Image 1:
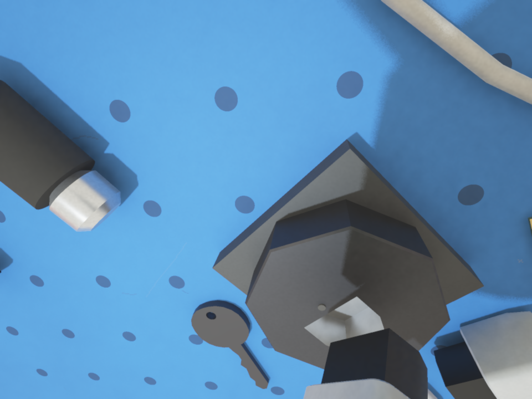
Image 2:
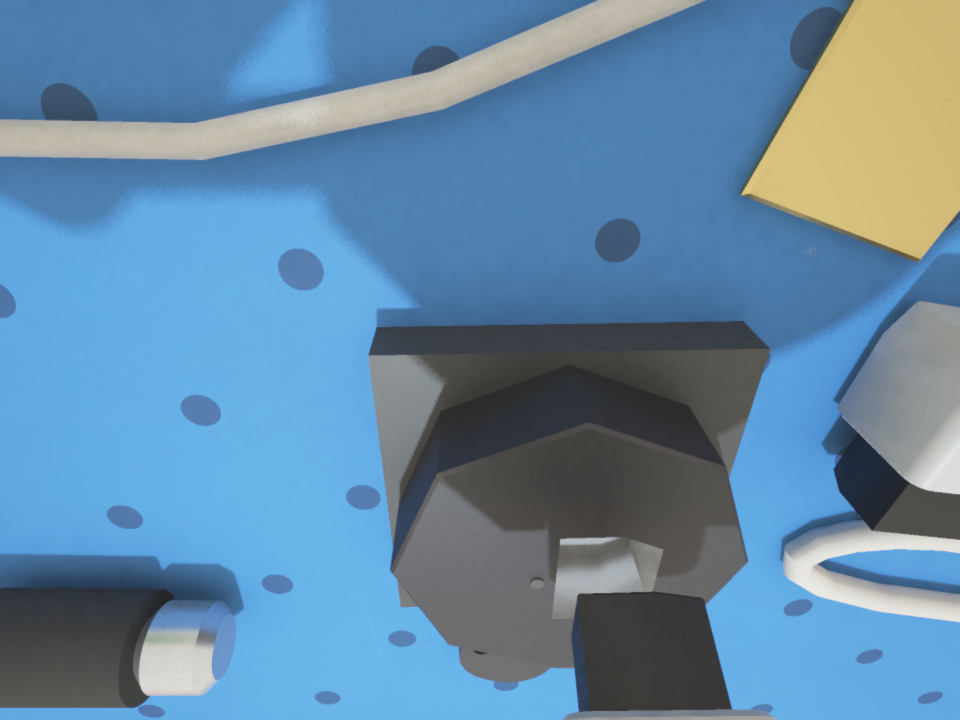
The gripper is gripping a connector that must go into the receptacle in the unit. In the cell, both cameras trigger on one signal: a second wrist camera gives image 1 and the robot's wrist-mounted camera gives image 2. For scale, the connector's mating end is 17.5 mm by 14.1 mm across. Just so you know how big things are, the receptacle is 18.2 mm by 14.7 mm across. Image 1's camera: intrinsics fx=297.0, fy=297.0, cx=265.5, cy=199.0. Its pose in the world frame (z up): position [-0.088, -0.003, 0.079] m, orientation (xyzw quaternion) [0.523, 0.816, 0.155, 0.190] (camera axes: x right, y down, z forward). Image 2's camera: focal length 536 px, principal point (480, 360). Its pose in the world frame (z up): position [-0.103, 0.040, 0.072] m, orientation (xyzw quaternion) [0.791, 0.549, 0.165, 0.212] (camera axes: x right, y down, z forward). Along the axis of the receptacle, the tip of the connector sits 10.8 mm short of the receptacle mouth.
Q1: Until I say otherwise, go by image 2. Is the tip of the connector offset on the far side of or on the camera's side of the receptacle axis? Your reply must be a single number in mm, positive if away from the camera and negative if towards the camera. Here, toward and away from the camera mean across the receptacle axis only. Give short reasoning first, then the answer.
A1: Image 2: leading end at (632, 614), receptacle at (605, 580)
Image 1: leading end at (380, 353), receptacle at (348, 328)
Let g be the gap along the axis, d the offset away from image 2's camera, and s the offset to the right in image 2
s ≈ 2.1 mm
In image 2 it looks 4.3 mm out along the axis: 0.82 g + 0.58 d - 0.01 s = 4.3
In image 1 it looks 6.4 mm across the axis (right is positive): -0.6 d + 0.8 s = 6.4
Solving: g = 10.8 mm, d = -7.9 mm
Answer: -7.9

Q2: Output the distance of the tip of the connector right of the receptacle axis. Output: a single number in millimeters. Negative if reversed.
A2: +2.1

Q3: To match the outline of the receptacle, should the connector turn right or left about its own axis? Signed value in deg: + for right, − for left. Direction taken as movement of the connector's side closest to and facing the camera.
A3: +5

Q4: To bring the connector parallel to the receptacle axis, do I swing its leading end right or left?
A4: left

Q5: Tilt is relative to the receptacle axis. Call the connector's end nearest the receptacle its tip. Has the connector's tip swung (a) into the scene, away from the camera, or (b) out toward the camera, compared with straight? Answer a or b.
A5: b

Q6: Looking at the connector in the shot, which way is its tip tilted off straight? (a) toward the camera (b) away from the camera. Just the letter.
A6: a

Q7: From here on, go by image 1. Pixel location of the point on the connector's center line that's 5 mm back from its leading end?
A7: (378, 375)

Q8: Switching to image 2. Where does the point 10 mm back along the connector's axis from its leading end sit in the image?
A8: (649, 712)

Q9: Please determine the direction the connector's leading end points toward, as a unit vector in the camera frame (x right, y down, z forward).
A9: [0.00, -0.76, 0.65]

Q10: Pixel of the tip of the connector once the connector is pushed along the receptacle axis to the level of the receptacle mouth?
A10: (611, 542)

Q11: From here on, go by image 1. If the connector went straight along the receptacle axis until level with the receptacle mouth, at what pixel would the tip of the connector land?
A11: (372, 314)
